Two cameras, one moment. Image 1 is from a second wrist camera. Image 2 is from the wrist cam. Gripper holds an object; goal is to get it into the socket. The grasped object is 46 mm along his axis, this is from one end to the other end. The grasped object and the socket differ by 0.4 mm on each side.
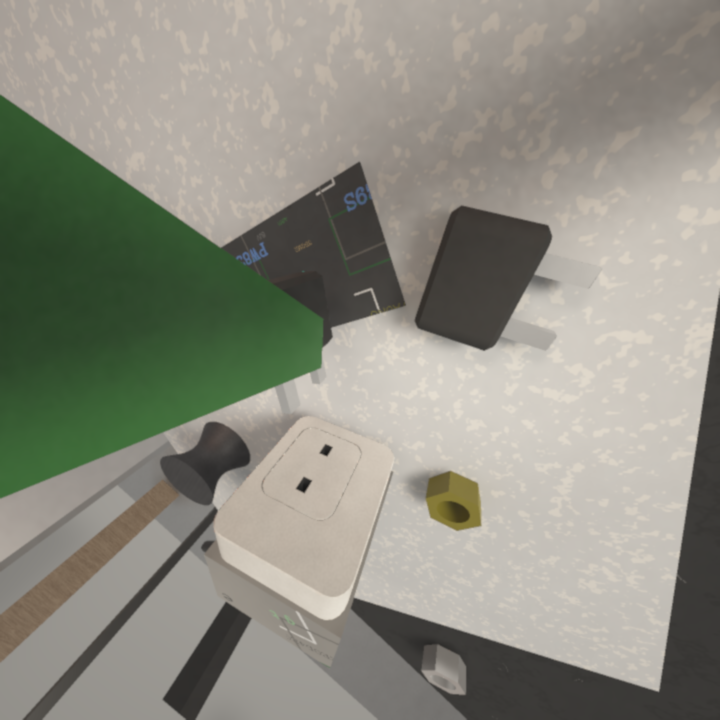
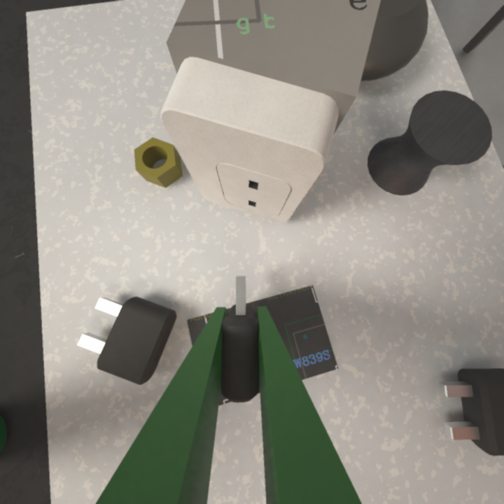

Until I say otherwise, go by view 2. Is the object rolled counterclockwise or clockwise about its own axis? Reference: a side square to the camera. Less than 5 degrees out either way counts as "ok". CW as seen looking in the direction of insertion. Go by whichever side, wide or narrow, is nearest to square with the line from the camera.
ok
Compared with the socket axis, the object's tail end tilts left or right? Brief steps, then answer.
Tip at (241, 275)
30 mm back along its center line: (241, 338)
If it were straight, that would be at (223, 336)
The difference has a component of 18.4 px right
At about 2.08 px/mm, that's 18.4 / 2.08 = 8.8 mm
Its tail end leans asin(8.8 / 30) = 17° that way, so its tip points left
Final answer: right
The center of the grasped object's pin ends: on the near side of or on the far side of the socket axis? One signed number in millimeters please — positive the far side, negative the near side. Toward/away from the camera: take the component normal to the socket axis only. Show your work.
View 2: tip at (241, 275), socket at (252, 195)
View 1: tip at (307, 394), socket at (315, 466)
Let g be the gap along the axis, d the offset away from view 2's camera, and s the offset to the right in view 2
s ≈ 7.0 mm
In view 2 it looks 38.4 mm out along the axis: 0.91 g + 0.42 d - 0.02 s = 38.4
In view 1 it looks -6.6 mm across the axis (right is positive): 0.47 d - 0.88 s = -6.6
Solving: g = 42.8 mm, d = -0.9 mm
Final answer: -0.9
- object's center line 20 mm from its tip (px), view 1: (296, 349)
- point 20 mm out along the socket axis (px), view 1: (318, 438)
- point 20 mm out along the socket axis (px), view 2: (241, 229)
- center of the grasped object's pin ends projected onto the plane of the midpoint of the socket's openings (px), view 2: (265, 198)
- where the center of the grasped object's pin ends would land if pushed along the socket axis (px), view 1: (303, 461)
